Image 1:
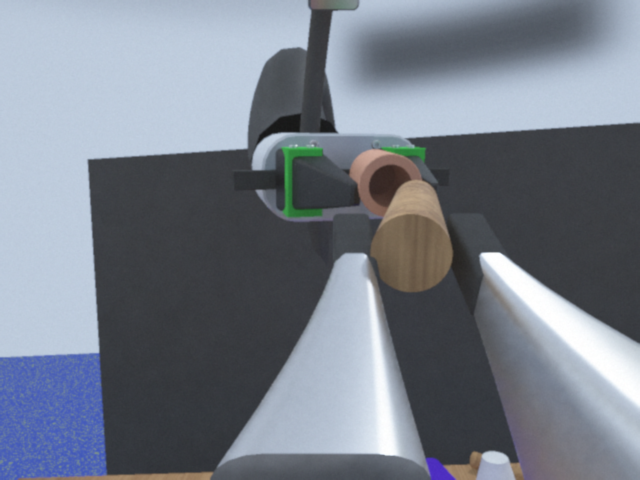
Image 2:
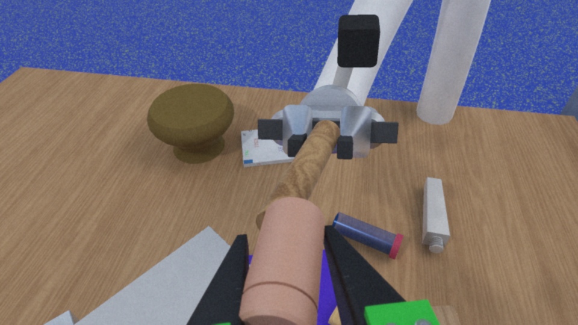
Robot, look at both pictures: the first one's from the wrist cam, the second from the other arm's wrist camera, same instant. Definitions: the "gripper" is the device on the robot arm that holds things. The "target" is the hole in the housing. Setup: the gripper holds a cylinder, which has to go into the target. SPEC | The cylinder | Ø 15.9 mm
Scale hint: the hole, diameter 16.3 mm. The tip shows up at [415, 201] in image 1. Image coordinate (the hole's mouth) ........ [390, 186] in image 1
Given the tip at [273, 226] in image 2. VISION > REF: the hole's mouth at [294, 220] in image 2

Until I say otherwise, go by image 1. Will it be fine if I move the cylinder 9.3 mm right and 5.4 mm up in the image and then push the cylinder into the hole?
Not yet. That move goes the wrong way. Tilt the cylinder's back end 12.5° right, pivoting on its tip. Move the cylinder 9.3 mm left and 5.4 mm up in the image. Then slide it straight in.
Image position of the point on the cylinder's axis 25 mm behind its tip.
[414, 211]
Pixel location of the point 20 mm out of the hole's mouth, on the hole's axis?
[399, 193]
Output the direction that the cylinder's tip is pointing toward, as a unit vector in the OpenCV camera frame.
[0.21, -0.19, 0.96]
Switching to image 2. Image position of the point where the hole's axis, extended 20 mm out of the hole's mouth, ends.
[300, 190]
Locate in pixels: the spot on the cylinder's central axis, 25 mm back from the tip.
[293, 190]
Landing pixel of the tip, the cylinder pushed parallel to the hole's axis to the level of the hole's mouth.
[272, 229]
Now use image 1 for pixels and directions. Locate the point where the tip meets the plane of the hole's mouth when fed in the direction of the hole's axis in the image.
[414, 200]
